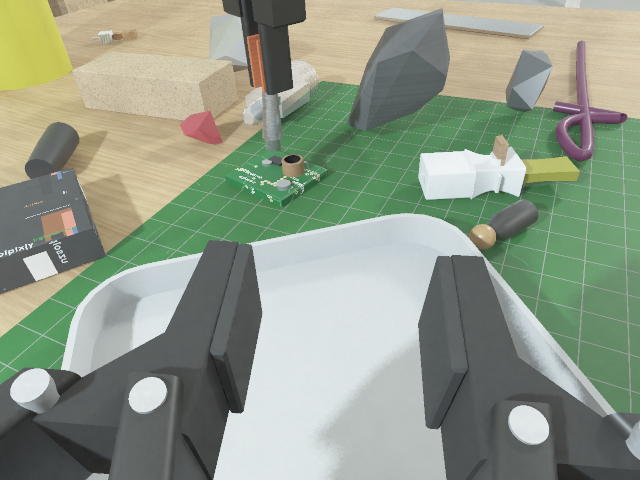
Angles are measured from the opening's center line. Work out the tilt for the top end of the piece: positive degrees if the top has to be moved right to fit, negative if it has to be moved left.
-3°

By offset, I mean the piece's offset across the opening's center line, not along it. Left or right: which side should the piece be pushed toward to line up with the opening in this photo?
right

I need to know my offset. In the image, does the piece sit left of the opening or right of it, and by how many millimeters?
Left of it, 9.1 mm

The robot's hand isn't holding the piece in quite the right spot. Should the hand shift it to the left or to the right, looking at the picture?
It should shift it to the right.

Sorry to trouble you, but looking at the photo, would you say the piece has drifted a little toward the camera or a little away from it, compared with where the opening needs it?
toward

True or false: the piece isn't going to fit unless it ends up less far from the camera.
False
